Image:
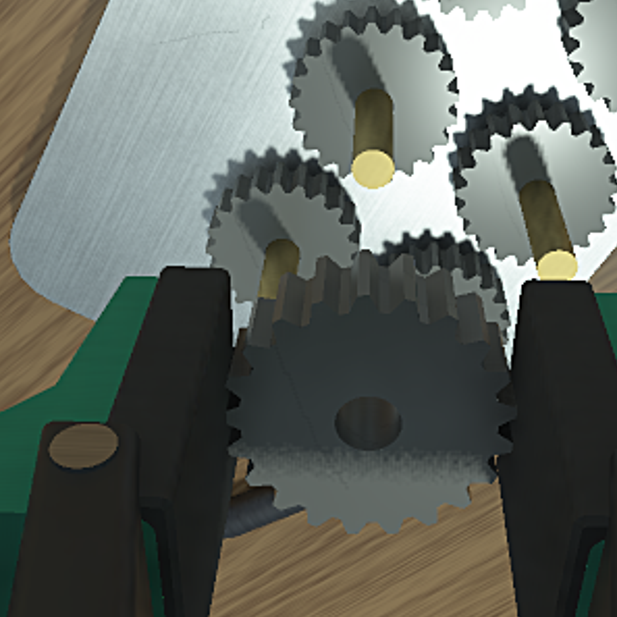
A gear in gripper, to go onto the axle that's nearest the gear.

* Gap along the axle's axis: 47.1 mm
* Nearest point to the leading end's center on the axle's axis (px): [368, 376]
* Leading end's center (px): [369, 371]
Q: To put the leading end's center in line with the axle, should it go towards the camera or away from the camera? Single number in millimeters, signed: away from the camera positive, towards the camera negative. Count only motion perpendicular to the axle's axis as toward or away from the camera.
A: 0.6
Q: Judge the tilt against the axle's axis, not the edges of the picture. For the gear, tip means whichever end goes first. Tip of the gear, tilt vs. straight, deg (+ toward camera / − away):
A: -3.1°
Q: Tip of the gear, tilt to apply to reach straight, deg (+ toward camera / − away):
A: 3.1°
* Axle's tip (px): [372, 169]
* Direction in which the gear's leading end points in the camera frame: [0.04, -0.50, 0.87]
